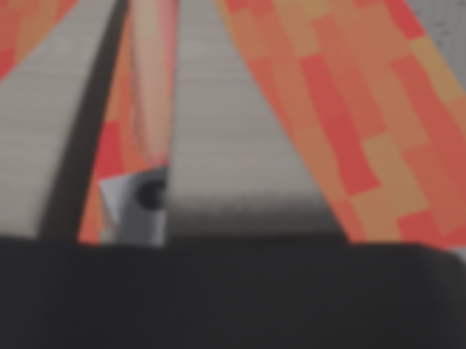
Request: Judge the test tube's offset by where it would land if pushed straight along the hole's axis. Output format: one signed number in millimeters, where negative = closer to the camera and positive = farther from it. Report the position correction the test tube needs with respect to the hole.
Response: 10.6
